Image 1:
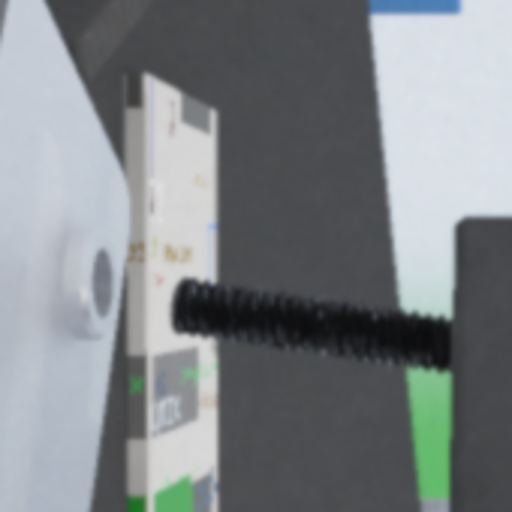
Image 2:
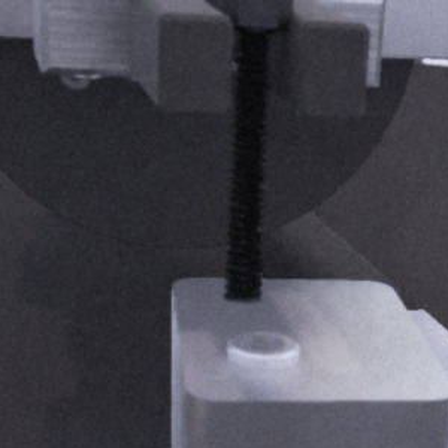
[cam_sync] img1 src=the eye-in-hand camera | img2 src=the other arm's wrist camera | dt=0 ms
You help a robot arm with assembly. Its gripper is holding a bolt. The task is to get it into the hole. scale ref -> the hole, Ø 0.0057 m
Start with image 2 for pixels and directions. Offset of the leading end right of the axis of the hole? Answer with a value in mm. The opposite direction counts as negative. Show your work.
Leading end at [242, 299], hole at [263, 343]
Gap along the axis ≈ 5.6 mm
Pushed straight in, it lands at [241, 341]
Its miss has a component of 22.3 px left
Scale that way ≈ 7.93 px/mm
Offset = 22.3 / 7.93 = 2.8 mm
Answer: -2.8
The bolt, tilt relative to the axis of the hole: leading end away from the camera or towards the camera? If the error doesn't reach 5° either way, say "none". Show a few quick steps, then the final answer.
If it were straight, the bolt would be seen about 71° from end-on
It's seen about 81° from end-on
Its tail end leans 81 - 71 = 10° away from the camera, so its leading end points towards the camera
Answer: Towards
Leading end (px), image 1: [179, 305]
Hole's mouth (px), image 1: [102, 283]
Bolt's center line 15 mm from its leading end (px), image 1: [360, 332]
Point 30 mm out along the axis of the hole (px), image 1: [481, 283]
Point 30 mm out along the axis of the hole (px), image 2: [273, 102]
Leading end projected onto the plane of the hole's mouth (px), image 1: [110, 305]
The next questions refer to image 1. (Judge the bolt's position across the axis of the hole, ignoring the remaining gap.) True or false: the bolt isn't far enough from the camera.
False
